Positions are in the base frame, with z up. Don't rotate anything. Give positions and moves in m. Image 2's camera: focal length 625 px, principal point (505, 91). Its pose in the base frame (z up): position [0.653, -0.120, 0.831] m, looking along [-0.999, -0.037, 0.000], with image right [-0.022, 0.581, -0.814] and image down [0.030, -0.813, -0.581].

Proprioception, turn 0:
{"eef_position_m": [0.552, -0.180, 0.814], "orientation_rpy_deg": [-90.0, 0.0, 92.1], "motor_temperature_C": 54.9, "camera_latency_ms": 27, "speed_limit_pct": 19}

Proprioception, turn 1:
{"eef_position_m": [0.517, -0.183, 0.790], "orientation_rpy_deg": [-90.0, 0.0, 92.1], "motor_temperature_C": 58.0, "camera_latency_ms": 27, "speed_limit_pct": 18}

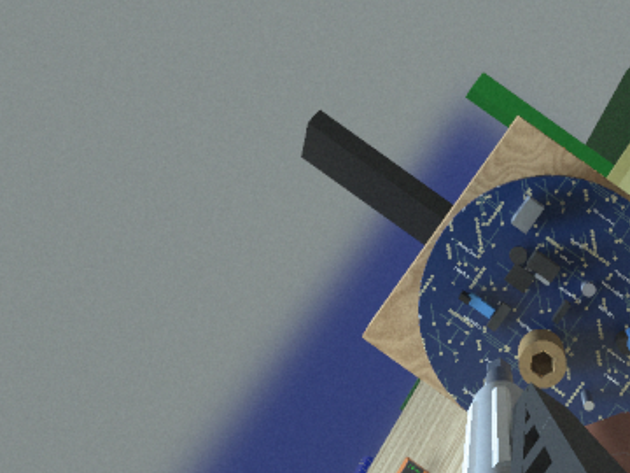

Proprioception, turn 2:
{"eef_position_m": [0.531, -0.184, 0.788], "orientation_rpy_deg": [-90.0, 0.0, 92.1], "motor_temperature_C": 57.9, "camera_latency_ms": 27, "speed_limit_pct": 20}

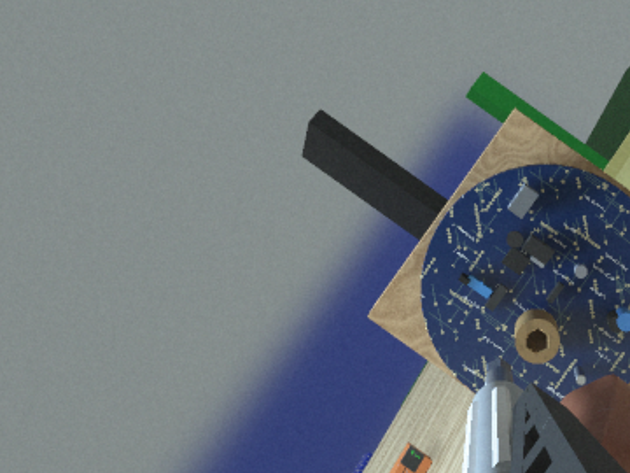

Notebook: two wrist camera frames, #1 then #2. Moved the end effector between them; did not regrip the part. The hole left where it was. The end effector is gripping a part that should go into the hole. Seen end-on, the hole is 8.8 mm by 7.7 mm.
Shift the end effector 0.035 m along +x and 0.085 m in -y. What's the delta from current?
[0.035, -0.085, 0.000]
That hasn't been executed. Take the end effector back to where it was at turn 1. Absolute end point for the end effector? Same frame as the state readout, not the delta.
[0.517, -0.183, 0.790]
